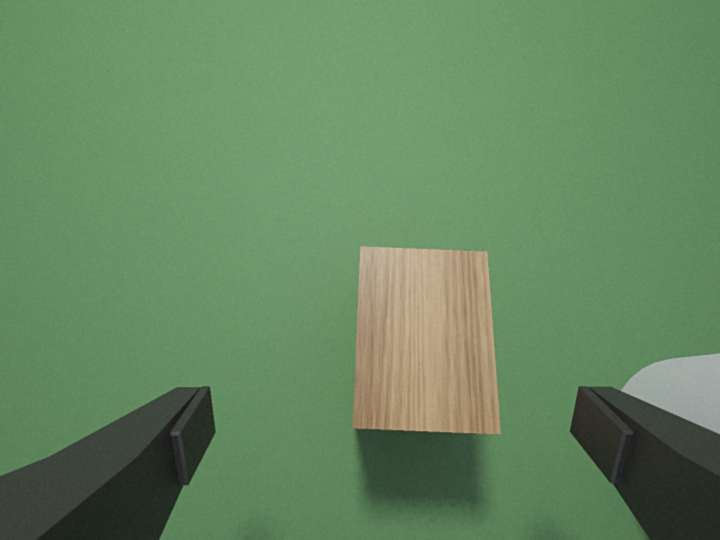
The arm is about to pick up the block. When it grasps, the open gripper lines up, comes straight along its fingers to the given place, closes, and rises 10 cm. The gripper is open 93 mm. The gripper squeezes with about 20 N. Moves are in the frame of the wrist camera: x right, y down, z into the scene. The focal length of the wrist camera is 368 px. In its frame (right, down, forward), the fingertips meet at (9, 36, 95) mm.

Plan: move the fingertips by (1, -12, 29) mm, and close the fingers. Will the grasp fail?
No
